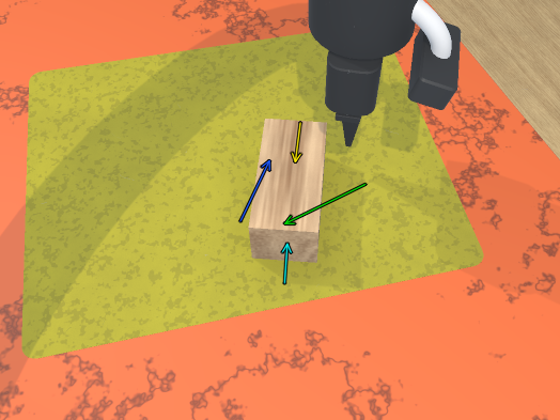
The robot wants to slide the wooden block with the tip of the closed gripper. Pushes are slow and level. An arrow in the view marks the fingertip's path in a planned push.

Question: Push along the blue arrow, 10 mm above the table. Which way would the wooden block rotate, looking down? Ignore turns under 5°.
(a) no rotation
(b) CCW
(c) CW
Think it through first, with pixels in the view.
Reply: The push goes from (240, 221) to (269, 160).
In the view, it goes mostly up.
The center of mass is at (290, 188). Projected to the push's height, it's at (290, 198).
The push's line passes left of the center of mass.
Pushing up, left of the center of mass, turns it clockwise.
Answer: c
